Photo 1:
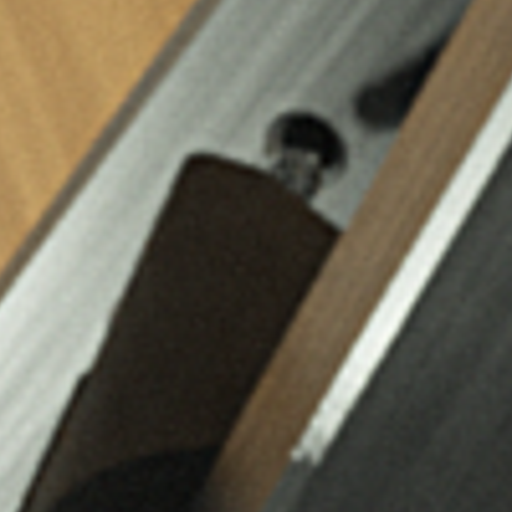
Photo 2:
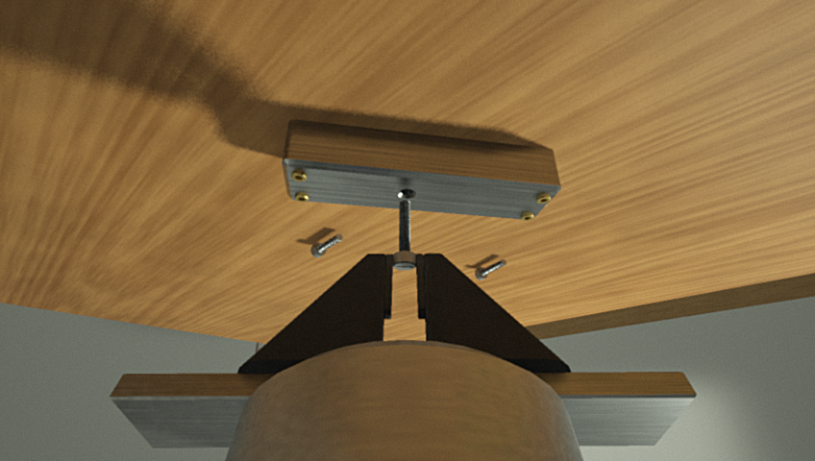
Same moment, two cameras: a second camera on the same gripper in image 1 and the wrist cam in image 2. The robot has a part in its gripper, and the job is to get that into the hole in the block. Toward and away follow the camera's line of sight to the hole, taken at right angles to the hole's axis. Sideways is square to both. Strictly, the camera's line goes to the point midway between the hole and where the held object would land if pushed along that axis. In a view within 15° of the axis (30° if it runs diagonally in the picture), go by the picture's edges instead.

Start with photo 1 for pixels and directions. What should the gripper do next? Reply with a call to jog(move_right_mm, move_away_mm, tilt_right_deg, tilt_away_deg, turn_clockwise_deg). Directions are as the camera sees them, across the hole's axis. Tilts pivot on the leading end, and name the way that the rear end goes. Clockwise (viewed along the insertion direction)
jog(-0.5, 0.8, 1, 0, 0)
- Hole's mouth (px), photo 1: [305, 150]
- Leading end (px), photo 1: [297, 172]
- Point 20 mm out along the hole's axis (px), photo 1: [198, 288]
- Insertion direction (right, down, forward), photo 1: [0.39, -0.44, 0.81]
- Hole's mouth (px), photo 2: [406, 193]
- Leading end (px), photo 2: [404, 202]
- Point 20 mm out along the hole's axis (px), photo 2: [406, 245]
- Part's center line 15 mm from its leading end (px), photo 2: [404, 241]
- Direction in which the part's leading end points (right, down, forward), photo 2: [0.00, -0.90, 0.45]
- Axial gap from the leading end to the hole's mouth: 4 mm
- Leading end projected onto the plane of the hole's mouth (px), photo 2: [404, 193]
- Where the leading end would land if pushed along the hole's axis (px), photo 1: [316, 147]
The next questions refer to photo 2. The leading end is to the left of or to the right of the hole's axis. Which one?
Left
